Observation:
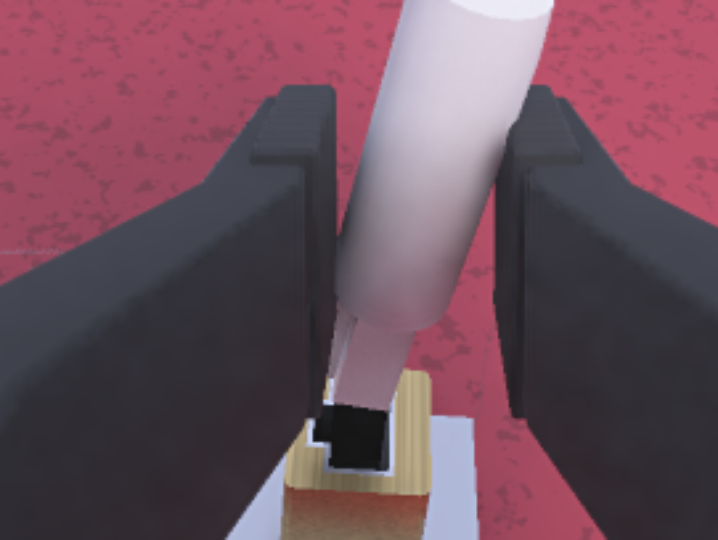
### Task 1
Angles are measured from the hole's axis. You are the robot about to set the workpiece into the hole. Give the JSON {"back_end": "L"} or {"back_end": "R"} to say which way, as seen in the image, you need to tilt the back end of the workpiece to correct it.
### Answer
{"back_end": "L"}

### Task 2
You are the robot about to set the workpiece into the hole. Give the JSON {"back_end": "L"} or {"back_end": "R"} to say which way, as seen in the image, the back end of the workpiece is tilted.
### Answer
{"back_end": "R"}

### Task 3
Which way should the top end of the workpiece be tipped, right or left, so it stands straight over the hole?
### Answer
It should be tipped left.

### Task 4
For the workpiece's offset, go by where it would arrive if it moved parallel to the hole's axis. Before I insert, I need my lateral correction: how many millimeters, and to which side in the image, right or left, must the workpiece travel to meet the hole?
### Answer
0.7 mm, right

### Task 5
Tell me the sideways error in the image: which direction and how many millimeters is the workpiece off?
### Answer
Left, 0.7 mm

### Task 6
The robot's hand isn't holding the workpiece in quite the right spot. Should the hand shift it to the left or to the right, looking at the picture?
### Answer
It should shift it to the right.

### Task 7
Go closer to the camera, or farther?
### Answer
Closer.
